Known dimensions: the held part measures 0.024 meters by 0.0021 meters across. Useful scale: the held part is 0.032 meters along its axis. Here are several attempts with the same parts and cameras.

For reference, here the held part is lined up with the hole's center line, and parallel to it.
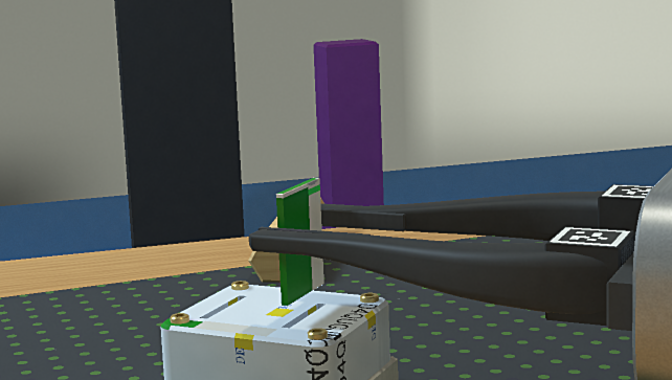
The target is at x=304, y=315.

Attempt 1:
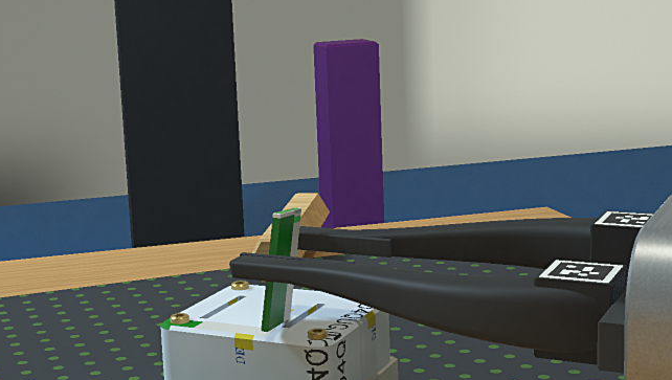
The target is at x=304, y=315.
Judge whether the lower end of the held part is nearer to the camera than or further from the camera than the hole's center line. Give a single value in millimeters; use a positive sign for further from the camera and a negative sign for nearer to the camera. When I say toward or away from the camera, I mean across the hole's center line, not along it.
-14.4
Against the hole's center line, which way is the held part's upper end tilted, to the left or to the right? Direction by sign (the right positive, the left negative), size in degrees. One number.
9
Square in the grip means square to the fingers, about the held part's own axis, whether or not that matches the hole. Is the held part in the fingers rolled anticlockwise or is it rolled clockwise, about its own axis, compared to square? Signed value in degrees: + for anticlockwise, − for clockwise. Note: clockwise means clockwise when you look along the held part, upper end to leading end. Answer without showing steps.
12
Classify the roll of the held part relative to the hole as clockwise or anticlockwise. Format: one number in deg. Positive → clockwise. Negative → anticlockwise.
-12
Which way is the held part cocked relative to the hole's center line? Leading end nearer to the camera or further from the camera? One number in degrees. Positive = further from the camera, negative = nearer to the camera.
-7
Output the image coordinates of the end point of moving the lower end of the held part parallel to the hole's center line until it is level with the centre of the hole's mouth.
x=276, y=331
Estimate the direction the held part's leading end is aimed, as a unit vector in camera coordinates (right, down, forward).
[-0.10, 0.99, 0.07]

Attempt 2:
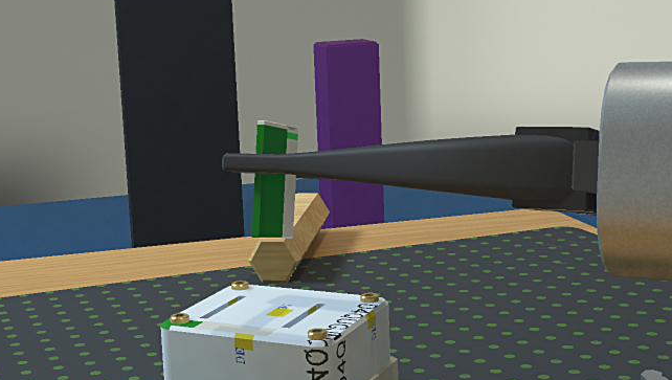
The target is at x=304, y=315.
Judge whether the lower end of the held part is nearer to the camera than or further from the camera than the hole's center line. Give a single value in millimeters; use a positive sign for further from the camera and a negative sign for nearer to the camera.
-6.0
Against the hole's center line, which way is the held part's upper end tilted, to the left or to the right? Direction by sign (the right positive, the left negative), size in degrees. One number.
5
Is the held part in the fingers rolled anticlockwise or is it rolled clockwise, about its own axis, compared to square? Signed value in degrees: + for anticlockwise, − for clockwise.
5
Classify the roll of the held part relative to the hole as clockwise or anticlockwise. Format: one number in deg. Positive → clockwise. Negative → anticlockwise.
-3
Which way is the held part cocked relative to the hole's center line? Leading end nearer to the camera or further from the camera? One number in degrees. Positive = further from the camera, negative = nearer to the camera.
-12
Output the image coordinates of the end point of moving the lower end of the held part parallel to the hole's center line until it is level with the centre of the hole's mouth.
x=277, y=322
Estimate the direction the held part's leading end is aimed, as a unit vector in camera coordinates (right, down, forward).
[-0.05, 1.00, -0.03]

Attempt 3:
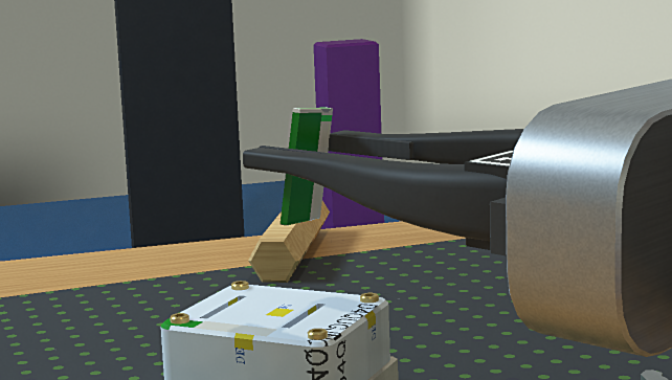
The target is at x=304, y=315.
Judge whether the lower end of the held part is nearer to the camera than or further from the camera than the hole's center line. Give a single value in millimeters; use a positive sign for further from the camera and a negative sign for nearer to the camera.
-5.5
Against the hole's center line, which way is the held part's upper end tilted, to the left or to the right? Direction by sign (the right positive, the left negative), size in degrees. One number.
9
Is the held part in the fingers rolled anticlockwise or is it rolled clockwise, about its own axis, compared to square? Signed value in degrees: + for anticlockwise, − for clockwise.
21
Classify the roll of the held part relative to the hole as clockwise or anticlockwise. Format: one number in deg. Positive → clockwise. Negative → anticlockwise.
-3
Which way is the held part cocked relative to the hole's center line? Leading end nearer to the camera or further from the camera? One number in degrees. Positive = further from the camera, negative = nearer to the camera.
-4
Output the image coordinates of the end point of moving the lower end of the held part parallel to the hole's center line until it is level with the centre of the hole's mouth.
x=305, y=320
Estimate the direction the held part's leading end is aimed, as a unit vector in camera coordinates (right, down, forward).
[-0.11, 0.99, 0.11]

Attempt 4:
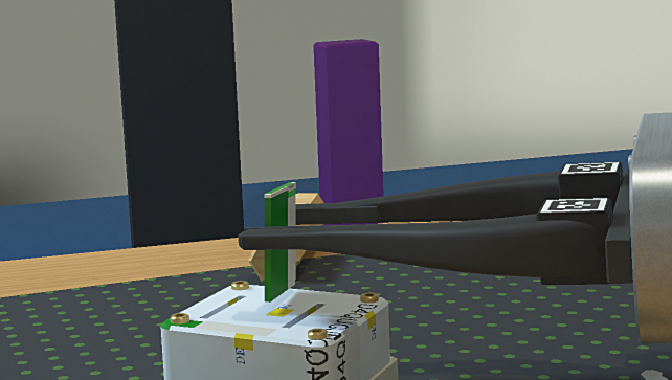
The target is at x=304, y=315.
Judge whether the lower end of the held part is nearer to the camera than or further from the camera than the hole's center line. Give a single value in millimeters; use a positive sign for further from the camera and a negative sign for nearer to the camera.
14.4
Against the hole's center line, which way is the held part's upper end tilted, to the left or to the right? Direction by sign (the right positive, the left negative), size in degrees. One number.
3
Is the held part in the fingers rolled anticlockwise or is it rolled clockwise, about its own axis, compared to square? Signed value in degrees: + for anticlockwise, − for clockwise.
0
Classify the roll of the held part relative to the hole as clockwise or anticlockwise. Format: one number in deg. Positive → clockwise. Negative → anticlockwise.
-9
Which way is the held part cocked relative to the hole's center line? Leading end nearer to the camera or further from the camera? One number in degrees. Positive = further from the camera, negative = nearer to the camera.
-2
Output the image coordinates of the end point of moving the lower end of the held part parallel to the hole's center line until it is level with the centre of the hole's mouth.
x=280, y=302
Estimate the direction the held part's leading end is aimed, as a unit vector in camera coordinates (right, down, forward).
[0.00, 0.99, 0.14]

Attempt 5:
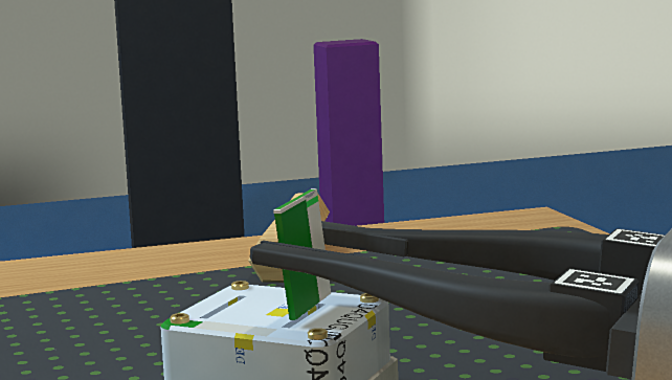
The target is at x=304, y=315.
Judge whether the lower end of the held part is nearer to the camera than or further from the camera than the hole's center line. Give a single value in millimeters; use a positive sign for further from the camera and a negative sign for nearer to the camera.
-1.1
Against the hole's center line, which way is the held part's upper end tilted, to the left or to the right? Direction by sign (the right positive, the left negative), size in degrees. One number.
-5
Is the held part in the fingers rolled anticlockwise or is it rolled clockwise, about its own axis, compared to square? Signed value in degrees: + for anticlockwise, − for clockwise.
0
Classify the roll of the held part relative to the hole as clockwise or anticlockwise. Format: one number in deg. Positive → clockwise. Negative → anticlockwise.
0
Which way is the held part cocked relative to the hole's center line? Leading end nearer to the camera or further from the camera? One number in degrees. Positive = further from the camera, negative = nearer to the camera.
0
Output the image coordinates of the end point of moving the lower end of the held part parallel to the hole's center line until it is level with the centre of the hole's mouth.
x=311, y=316
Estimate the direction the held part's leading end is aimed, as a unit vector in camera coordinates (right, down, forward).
[0.14, 0.97, 0.18]
